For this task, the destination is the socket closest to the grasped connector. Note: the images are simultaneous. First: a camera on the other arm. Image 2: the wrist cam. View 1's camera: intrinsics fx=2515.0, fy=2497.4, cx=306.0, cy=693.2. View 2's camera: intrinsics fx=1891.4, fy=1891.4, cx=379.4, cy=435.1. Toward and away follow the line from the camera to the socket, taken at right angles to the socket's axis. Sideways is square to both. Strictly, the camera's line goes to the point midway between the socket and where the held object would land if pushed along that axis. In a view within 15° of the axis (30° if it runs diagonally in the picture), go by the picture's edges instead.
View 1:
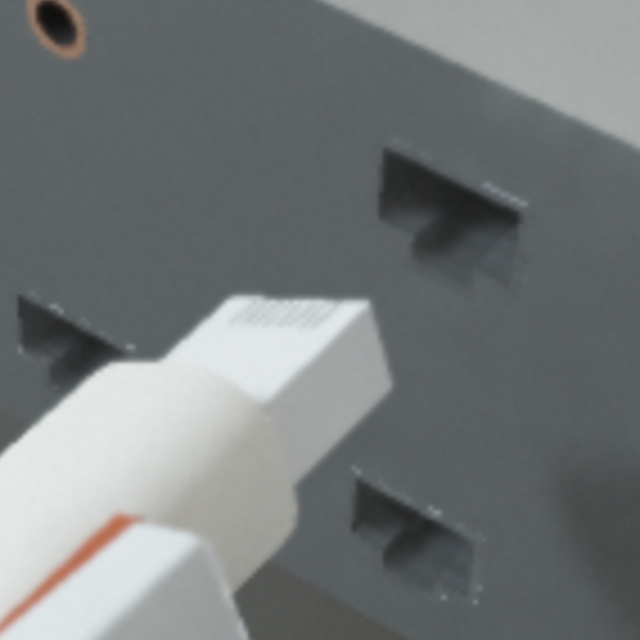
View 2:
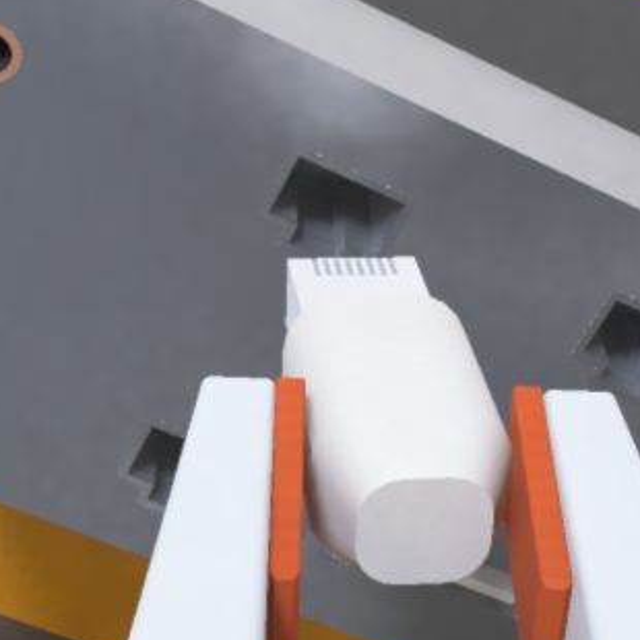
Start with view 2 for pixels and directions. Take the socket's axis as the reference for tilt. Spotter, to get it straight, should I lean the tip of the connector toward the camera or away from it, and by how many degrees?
Toward the camera, 3.2°
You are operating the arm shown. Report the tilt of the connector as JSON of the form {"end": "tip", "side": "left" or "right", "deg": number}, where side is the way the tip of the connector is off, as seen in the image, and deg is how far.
{"end": "tip", "side": "left", "deg": 6.1}
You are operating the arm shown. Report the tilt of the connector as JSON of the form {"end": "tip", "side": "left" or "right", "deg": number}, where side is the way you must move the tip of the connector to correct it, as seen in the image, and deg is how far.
{"end": "tip", "side": "right", "deg": 6.1}
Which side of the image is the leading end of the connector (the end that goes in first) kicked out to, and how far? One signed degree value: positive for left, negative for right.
6.1°
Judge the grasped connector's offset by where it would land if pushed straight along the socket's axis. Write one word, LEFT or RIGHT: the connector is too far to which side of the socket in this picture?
RIGHT
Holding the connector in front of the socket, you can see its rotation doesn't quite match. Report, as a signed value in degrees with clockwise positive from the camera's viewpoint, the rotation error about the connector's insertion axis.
-24.2 degrees
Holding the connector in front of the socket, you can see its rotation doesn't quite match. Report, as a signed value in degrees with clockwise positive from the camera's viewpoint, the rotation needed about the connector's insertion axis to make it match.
+24.2 degrees
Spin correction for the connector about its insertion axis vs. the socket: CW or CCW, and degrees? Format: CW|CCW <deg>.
CW 24.2
